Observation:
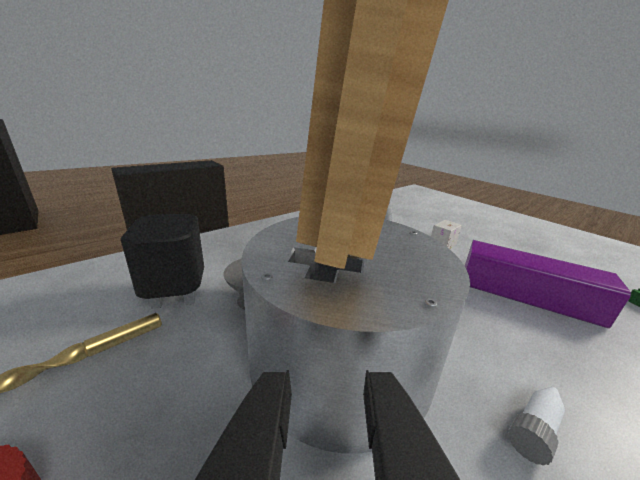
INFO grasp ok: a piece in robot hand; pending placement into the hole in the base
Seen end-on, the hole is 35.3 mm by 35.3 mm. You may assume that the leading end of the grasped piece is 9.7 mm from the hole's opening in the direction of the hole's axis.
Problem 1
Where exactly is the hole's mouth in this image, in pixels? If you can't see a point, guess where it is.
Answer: (326, 259)
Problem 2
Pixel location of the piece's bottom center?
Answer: (335, 245)
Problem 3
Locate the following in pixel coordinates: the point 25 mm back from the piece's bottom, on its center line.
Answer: (345, 196)
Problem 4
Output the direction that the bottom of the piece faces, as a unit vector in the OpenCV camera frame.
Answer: [-0.15, 0.85, 0.51]
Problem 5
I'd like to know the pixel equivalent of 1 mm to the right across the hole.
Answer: 2.0
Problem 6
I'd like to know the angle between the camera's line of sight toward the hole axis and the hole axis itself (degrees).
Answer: 60 deg
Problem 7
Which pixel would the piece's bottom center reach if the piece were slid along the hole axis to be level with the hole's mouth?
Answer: (334, 263)
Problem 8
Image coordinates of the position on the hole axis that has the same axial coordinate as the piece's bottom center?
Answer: (327, 241)
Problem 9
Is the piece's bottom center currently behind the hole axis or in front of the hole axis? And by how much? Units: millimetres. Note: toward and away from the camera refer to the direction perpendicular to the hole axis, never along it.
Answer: in front, 3.1 mm
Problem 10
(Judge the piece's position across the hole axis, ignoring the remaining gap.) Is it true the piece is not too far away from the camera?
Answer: Yes
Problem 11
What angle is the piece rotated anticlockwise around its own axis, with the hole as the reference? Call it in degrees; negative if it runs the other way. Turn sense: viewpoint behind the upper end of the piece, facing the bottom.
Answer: 0
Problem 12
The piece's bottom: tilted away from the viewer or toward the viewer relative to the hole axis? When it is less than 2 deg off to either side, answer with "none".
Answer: away
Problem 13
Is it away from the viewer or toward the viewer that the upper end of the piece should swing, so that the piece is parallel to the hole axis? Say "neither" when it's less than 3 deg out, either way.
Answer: away
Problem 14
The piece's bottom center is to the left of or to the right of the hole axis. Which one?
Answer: right
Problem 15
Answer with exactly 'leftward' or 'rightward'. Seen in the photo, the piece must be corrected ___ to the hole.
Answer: leftward
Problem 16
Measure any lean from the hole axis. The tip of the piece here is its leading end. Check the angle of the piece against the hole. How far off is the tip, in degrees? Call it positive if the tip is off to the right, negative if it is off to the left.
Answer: -5°
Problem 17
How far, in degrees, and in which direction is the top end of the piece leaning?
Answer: 5° to the right
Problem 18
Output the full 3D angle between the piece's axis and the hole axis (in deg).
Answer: 8 deg
